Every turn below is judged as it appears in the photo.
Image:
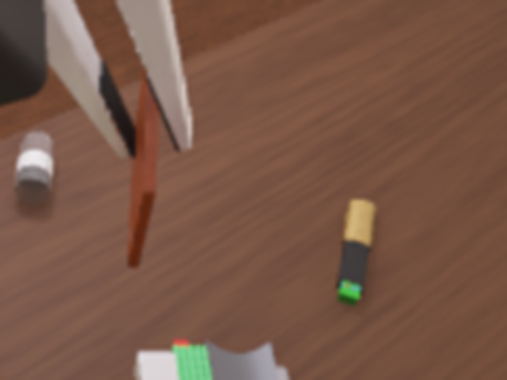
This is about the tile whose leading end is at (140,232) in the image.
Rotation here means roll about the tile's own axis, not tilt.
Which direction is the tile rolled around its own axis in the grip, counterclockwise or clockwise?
clockwise
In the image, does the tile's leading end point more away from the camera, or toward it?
toward
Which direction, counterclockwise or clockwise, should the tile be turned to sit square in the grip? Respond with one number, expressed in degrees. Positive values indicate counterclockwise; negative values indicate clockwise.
23
